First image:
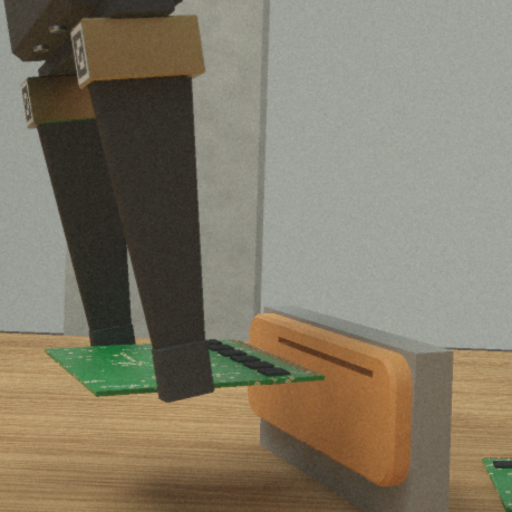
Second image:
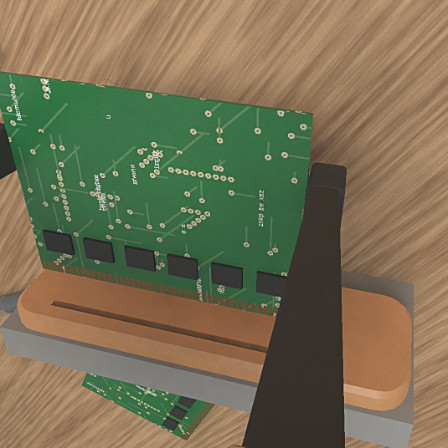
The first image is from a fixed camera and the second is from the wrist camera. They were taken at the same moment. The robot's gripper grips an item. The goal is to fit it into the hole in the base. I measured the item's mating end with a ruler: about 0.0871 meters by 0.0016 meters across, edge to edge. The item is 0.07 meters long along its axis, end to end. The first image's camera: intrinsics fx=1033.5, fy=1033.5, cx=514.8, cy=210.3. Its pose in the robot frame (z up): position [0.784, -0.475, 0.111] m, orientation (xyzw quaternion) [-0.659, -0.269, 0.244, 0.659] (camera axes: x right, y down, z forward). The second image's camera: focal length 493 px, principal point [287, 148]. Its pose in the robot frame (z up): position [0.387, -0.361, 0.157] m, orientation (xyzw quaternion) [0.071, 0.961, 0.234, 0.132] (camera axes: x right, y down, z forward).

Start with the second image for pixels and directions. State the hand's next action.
It's lined up and straight, so push it straight in.
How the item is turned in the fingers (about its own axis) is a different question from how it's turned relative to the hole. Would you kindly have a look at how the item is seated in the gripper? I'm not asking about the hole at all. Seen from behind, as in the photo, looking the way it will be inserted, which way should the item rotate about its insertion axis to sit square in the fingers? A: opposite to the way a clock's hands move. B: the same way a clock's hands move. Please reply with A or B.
A
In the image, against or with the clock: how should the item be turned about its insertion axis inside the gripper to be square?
against the clock
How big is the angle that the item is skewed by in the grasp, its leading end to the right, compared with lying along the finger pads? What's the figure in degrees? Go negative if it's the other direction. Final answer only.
+1
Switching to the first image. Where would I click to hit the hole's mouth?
[321, 355]
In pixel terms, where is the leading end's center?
[277, 357]
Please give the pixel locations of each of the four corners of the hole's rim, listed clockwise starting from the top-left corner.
[279, 336], [371, 370], [370, 377], [279, 342]
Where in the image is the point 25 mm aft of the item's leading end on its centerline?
[207, 361]
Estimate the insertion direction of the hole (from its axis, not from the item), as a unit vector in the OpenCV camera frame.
[0.84, 0.02, 0.55]
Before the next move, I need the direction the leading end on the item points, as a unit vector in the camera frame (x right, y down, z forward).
[0.84, 0.02, 0.55]
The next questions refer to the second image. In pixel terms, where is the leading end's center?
[165, 292]
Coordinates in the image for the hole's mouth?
[168, 328]
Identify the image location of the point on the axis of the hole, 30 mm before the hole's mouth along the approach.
[161, 260]
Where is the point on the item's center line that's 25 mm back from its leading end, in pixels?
[158, 231]
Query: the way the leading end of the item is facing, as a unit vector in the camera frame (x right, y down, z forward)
[-0.04, 0.87, 0.49]
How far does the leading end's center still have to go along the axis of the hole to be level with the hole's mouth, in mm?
17 mm
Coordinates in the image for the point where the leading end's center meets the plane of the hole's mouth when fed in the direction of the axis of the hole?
[168, 328]
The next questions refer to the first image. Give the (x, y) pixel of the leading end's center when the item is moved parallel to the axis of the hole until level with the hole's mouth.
[321, 355]
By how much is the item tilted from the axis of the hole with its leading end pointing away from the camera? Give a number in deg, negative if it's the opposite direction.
0
